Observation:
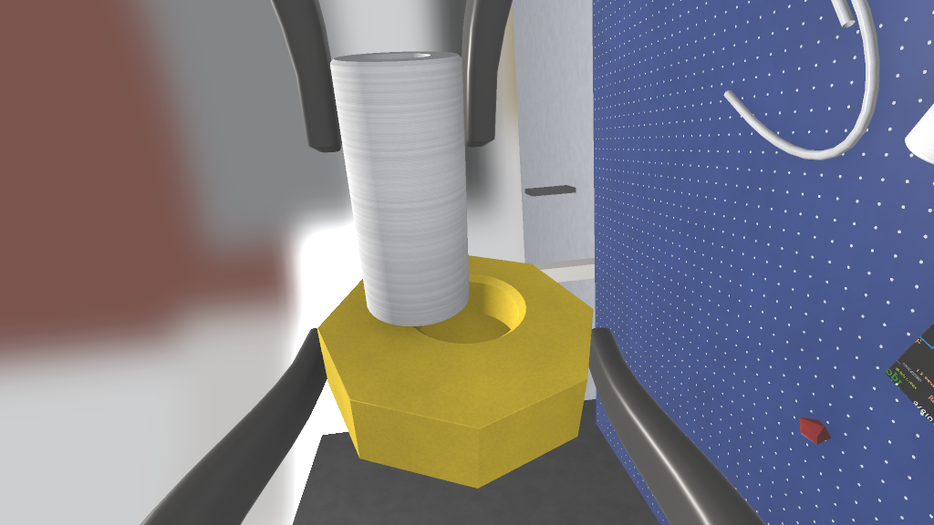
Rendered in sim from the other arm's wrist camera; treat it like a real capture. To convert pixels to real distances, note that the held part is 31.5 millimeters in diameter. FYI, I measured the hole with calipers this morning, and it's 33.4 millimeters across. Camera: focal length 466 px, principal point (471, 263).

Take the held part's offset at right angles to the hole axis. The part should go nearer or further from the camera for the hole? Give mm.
Nearer, 2.2 mm.
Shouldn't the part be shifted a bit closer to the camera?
Yes
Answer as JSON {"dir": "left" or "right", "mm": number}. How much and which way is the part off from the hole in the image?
{"dir": "left", "mm": 14.5}
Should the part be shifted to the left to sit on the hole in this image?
No
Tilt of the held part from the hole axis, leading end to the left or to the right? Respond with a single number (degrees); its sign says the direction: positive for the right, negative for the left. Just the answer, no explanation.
+2
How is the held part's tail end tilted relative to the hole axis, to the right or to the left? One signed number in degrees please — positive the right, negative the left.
-2
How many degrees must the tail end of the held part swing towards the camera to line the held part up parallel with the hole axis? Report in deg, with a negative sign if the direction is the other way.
+2
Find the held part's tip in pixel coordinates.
(418, 296)
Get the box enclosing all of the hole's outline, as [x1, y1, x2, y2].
[411, 276, 519, 338]
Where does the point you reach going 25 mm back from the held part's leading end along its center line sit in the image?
(411, 221)
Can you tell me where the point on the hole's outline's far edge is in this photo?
(462, 276)
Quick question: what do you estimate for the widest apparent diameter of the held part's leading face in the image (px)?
103
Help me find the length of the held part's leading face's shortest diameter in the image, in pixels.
54
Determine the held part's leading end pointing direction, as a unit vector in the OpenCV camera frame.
[0.02, 0.88, 0.47]
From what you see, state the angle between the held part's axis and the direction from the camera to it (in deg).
58
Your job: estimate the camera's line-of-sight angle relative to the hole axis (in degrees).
55
